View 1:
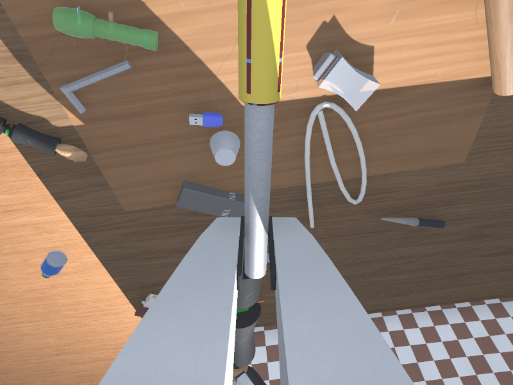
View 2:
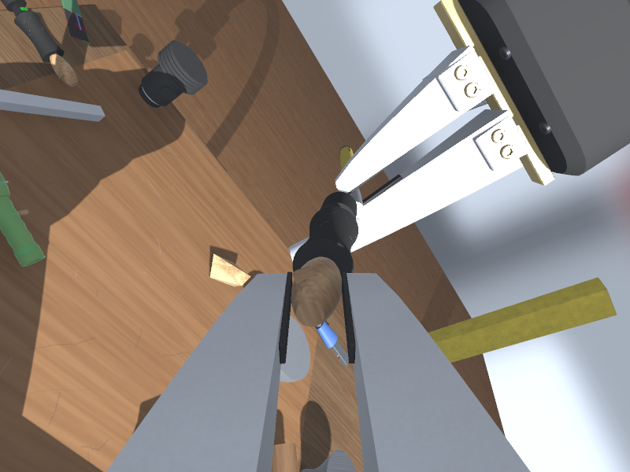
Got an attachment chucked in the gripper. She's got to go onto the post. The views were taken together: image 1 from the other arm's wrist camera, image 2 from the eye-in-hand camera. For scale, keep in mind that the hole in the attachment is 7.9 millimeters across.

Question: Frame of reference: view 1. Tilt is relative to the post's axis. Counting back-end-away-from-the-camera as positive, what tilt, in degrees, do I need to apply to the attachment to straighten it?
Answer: -4 degrees
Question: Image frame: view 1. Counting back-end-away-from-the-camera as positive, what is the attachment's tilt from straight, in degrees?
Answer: 4 degrees
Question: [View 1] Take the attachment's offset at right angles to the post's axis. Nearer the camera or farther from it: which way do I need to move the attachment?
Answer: Nearer the camera.
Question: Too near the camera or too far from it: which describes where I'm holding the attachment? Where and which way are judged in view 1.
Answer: Too far from it.
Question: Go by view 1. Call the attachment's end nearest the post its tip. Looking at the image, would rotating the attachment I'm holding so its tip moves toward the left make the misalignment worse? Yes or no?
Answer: No
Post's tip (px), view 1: [255, 270]
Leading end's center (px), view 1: [241, 261]
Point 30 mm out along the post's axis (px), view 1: [253, 326]
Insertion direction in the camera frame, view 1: [0.02, -0.85, -0.53]
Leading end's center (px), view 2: [339, 208]
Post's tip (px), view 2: [355, 210]
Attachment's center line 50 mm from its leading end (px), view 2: [326, 254]
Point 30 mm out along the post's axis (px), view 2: [359, 234]
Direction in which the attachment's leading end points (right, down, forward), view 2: [0.14, -0.35, 0.93]
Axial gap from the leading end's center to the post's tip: 0.8 mm
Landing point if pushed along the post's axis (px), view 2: [339, 207]
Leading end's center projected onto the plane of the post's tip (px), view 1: [241, 260]
